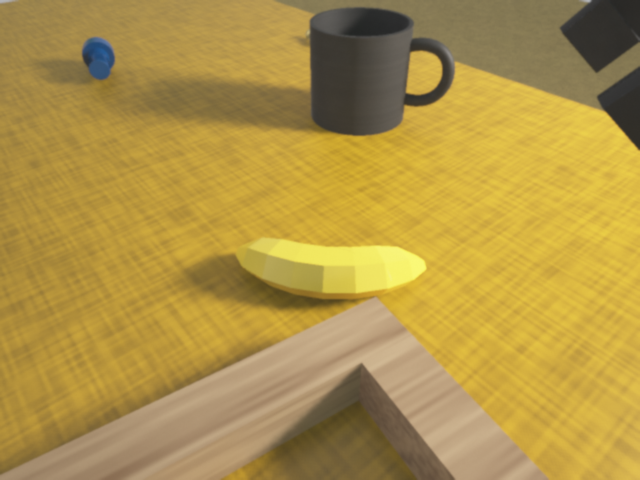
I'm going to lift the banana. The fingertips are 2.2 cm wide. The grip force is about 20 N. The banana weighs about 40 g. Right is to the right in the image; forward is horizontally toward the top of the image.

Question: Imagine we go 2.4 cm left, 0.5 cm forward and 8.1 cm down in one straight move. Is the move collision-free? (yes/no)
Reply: yes
